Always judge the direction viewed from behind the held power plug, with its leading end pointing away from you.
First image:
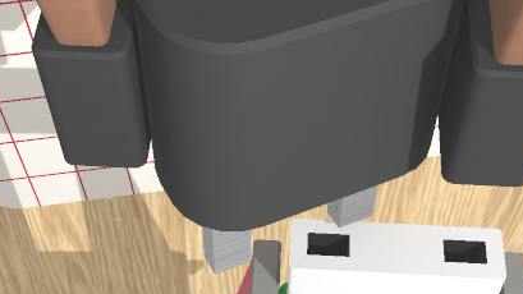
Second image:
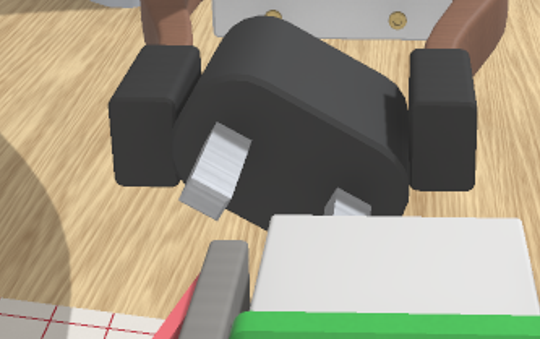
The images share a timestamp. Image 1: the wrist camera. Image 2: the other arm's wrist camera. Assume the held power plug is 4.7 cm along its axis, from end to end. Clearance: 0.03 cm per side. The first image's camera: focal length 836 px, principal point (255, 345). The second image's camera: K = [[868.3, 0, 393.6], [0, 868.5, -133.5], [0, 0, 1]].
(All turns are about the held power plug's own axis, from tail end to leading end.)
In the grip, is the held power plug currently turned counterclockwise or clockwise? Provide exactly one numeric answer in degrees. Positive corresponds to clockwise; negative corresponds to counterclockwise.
-30
